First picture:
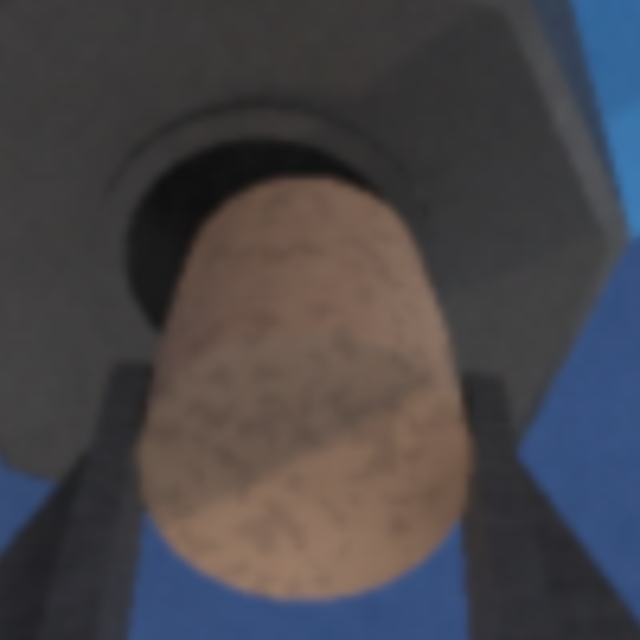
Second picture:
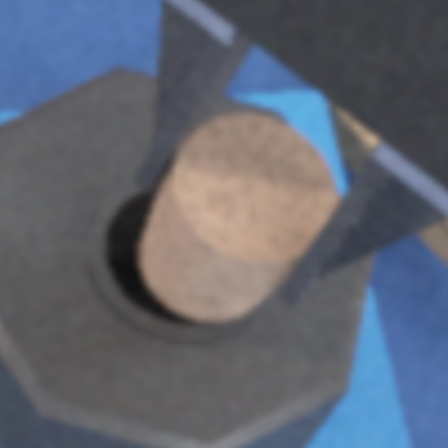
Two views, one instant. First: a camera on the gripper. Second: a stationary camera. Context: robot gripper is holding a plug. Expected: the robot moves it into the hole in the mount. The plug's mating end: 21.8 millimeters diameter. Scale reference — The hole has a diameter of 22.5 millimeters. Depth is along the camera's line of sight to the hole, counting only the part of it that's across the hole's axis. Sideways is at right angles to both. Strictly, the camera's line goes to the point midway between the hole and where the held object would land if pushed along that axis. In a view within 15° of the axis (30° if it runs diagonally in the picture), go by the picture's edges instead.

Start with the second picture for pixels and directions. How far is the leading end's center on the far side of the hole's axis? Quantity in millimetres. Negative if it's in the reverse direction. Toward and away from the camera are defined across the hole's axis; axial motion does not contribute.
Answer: -1
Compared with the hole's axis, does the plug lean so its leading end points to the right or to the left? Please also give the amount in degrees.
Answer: Left, 1°
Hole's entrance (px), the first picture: [263, 261]
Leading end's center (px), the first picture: [304, 280]
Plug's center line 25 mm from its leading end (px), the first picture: [304, 469]
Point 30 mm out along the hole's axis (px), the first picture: [247, 491]
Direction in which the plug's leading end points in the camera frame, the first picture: [-0.01, -0.49, 0.87]
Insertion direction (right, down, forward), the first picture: [0.01, -0.50, 0.86]
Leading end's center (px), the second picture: [204, 262]
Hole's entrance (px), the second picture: [181, 254]
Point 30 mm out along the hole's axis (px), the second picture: [237, 164]
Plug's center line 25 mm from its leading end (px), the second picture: [255, 188]
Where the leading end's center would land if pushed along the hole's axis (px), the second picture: [199, 270]
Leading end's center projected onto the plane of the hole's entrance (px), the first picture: [304, 264]
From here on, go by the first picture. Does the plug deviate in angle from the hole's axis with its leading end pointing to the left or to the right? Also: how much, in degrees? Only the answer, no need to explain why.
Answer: Left, 1°
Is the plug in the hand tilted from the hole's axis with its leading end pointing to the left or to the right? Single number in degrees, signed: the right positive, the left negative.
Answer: -1
